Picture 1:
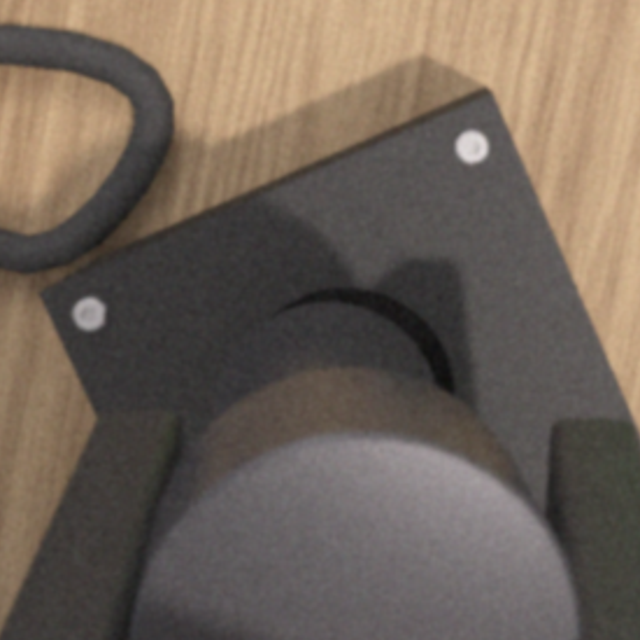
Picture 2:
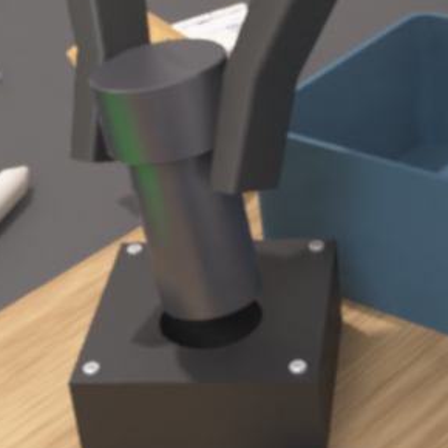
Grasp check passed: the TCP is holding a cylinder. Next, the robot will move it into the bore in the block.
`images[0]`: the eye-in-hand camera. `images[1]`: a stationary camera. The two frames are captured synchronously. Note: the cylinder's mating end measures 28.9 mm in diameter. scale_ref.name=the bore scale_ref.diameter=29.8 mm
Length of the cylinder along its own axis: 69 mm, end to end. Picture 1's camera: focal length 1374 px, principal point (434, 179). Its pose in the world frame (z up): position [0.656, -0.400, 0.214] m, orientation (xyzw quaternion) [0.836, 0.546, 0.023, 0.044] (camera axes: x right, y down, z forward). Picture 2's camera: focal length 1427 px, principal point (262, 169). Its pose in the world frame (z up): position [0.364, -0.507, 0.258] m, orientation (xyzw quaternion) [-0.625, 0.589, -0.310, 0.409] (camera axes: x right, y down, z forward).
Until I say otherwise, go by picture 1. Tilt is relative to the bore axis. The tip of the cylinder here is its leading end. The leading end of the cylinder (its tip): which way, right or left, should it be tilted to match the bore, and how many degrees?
Right, 7°
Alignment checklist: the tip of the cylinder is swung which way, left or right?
left
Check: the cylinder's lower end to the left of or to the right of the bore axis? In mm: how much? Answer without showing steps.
left, 1.8 mm
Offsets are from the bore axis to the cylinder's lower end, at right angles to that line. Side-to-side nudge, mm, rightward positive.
1.8 mm
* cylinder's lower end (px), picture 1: (327, 412)
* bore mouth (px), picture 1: (346, 395)
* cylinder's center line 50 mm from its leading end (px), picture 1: (347, 561)
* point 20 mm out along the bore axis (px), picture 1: (334, 436)
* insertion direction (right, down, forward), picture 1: [0.01, -0.10, 1.00]
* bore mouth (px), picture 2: (210, 318)
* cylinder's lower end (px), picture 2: (212, 292)
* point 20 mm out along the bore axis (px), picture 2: (202, 258)
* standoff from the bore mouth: 9.2 mm
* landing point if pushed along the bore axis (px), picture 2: (215, 319)
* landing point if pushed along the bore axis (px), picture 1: (333, 394)
